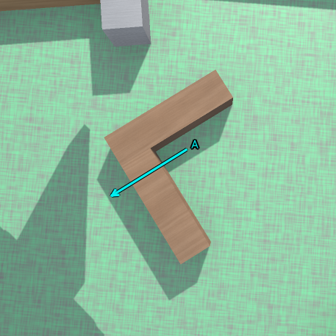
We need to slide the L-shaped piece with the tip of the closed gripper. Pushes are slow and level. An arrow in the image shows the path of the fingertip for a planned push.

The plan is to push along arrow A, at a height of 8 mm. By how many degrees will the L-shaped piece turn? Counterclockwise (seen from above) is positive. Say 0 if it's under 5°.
0
